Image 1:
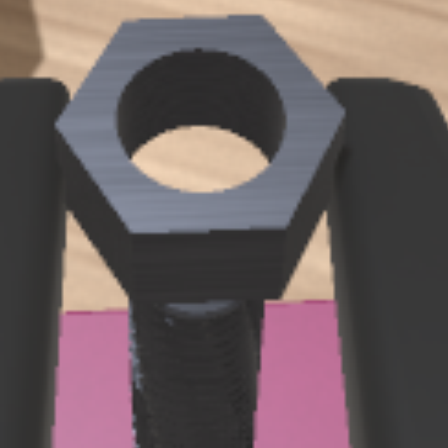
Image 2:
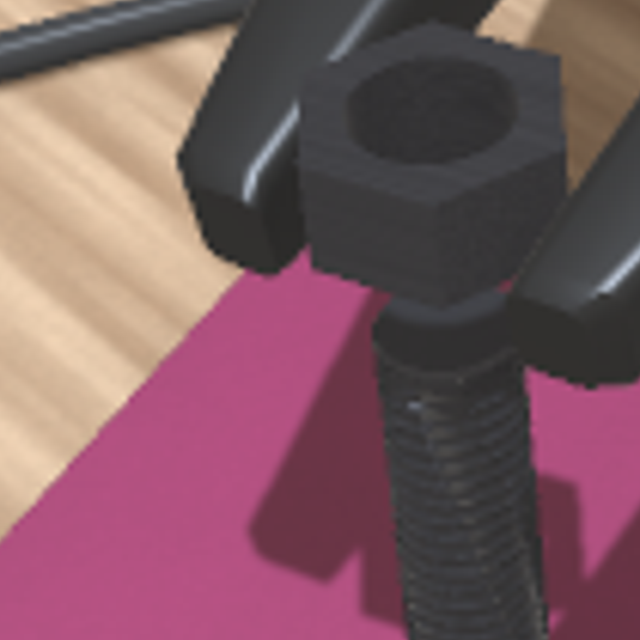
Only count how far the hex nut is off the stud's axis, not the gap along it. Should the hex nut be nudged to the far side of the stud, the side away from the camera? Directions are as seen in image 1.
Yes
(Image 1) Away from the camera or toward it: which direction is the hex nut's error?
Toward the camera.
